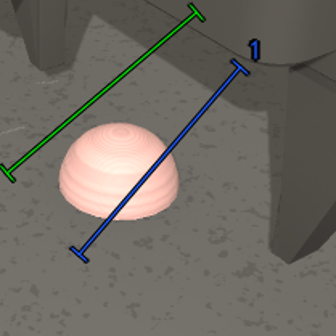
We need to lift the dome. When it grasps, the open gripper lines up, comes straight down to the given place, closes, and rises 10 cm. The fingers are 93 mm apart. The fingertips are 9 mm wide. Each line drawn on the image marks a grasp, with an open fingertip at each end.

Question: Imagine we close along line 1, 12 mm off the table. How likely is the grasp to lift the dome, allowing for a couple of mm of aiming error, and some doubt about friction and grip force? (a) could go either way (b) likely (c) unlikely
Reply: c
